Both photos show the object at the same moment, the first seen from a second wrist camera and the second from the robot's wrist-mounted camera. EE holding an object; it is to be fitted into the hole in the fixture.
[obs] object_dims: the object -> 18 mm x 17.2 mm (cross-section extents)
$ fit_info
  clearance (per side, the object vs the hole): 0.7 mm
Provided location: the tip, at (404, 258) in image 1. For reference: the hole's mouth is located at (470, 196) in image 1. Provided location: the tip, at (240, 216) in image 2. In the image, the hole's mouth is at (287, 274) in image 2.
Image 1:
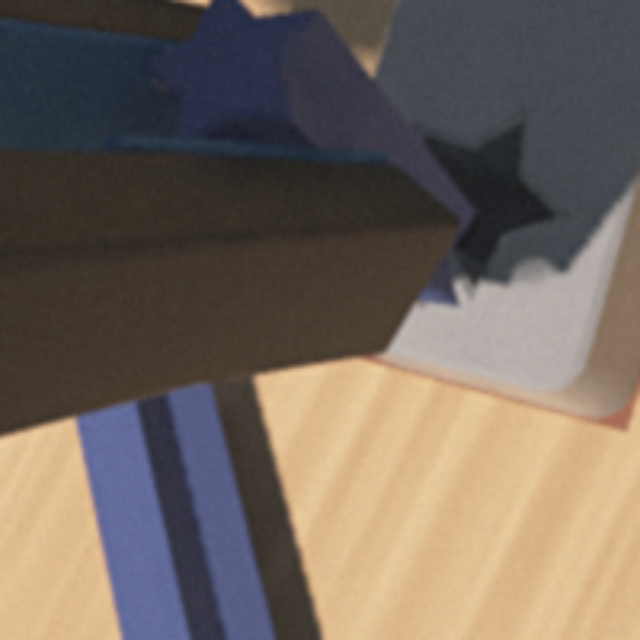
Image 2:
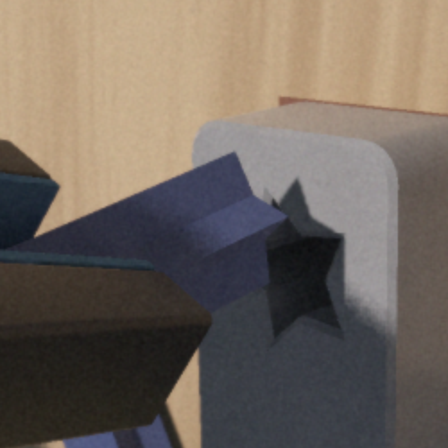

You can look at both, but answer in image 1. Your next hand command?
Tilt the object's back end 4° left and 7° down in the image, pivoting on its tip. Twist it 25° counterclockwise, as seen from its back end. Move the object 4.2 mm right and 9.5 mm up in the image. Then push it straight in.
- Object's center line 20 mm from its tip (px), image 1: (339, 187)
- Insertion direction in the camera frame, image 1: [0.43, 0.27, 0.86]
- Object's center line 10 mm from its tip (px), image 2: (185, 242)
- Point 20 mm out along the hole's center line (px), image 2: (184, 308)
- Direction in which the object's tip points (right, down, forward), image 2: [0.74, -0.35, 0.57]
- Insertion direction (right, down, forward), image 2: [0.74, -0.22, 0.63]
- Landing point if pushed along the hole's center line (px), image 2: (291, 202)
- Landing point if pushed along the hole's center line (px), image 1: (439, 278)
